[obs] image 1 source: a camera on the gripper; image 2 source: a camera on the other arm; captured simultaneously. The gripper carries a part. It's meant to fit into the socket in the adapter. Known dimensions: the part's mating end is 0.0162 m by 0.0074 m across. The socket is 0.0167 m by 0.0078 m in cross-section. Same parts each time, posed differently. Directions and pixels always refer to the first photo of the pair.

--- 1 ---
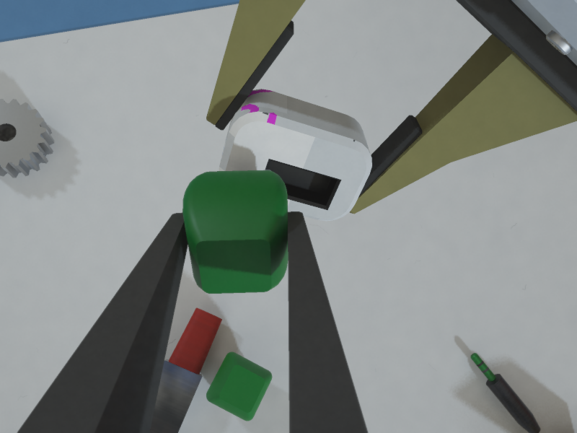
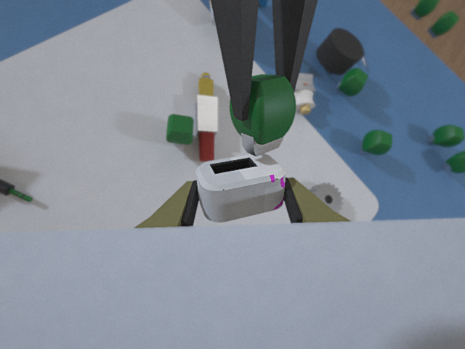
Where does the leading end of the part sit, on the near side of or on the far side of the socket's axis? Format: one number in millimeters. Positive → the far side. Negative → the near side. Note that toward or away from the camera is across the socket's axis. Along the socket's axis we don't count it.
-3
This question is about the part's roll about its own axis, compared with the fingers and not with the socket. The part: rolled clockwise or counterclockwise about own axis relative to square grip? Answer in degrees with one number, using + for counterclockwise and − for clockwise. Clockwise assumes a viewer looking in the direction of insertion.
0
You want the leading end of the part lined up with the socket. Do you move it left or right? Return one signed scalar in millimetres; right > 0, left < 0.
13
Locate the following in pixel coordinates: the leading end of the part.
(242, 181)

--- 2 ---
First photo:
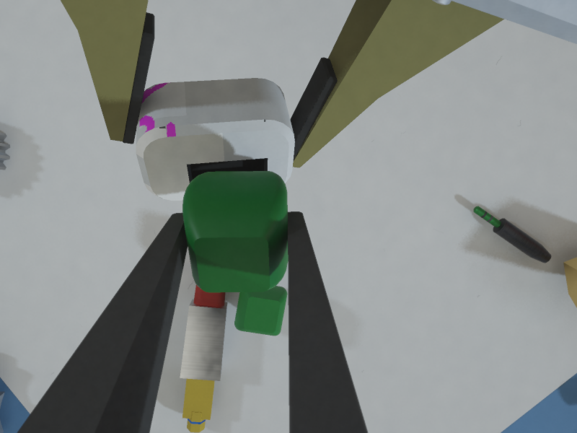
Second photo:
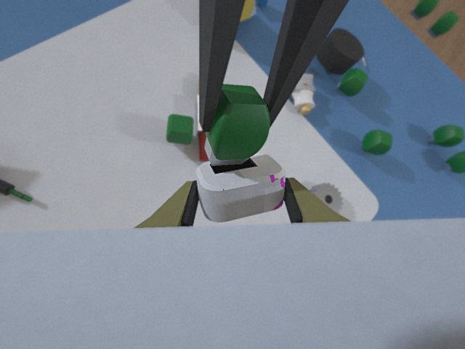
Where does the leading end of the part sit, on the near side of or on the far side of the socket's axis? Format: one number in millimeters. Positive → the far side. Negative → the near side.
0
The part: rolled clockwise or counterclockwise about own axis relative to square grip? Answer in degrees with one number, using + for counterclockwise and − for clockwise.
0
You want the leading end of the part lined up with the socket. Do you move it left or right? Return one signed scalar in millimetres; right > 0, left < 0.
-3
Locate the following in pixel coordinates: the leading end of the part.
(244, 183)
